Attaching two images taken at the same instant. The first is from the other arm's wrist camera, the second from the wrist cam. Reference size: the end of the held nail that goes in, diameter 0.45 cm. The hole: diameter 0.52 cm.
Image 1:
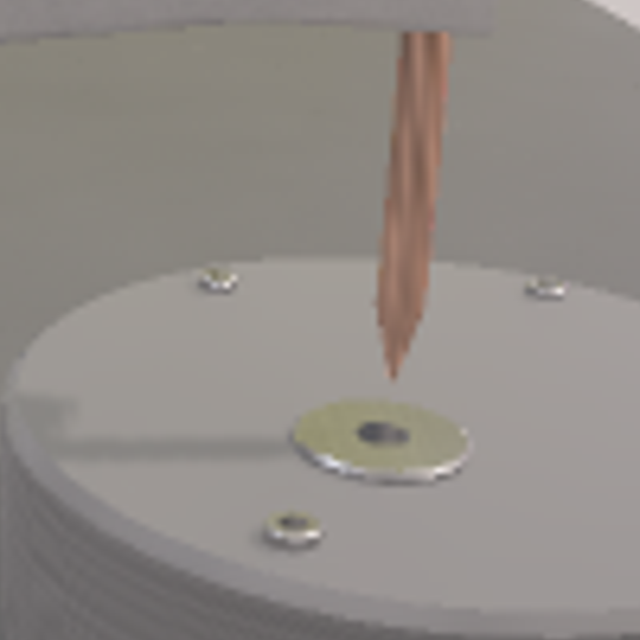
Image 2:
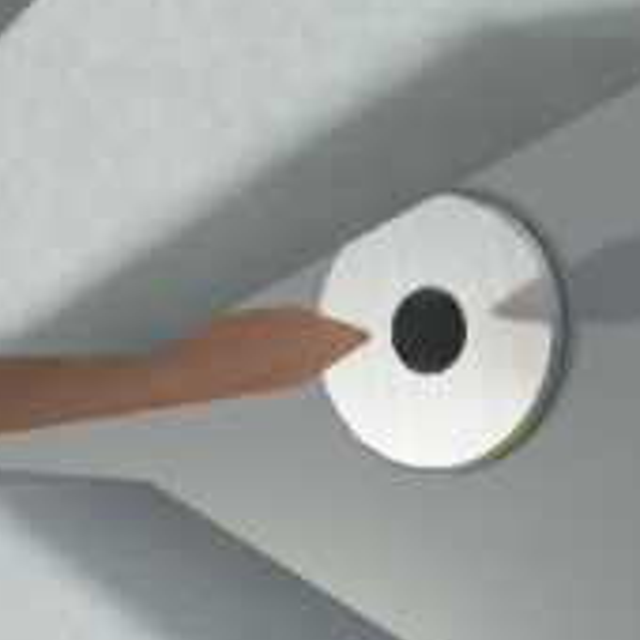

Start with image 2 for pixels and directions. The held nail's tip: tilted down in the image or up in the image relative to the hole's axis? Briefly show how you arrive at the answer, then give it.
Tip at (366, 335)
20 mm back along its center line: (119, 370)
If it were straight, that would be at (121, 325)
The difference has a component of 44.9 px down in the image
At about 20.05 px/mm, that's 44.9 / 20.05 = 2.2 mm
Its rear end leans asin(2.2 / 20) = 6° that way, so its tip points up in the image
=> up

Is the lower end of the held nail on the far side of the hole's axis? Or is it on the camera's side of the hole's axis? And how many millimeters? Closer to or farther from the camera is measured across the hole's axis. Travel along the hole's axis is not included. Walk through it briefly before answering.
Image 2: tip at (366, 335), hole at (428, 331)
Image 1: tip at (392, 378), hole at (383, 434)
Let g be the gap along the axis, d the offset away from image 2's camera, and s the offset downward in image 2
s ≈ 0.4 mm
In image 2 it looks 3.3 mm out along the axis: 0.57 g + 0.82 d = 3.3
In image 1 it looks 5.1 mm out along the axis: 0.91 g + 0.02 d + 0.41 s = 5.1
Solving: g = 5.4 mm, d = 0.3 mm
=> far side, 0.3 mm

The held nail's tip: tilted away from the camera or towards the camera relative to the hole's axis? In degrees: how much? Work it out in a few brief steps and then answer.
Tip at (366, 335)
20 mm back along its center line: (119, 370)
If it were straight, that would be at (121, 325)
The difference has a component of 2.1 px away from the camera
At about 14.79 px/mm, that's 2.1 / 14.79 = 0.1 mm
Its rear end leans asin(0.1 / 20) = 0° that way
=> 0 degrees

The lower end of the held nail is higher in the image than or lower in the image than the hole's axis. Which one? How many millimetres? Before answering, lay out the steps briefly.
Tip at (366, 335), hole at (428, 331)
Gap along the axis ≈ 5.4 mm
Pushed straight in, it lands at (423, 337)
Its miss has a component of 7.1 px down in the image
Scale that way ≈ 17.3 px/mm
Offset = 7.1 / 17.3 = 0.4 mm
=> lower, 0.4 mm
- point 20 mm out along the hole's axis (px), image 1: (405, 224)
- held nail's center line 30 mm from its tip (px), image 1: (425, 46)
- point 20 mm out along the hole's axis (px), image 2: (198, 320)
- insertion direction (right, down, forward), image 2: [0.77, 0.02, 0.63]
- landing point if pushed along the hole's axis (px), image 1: (386, 432)
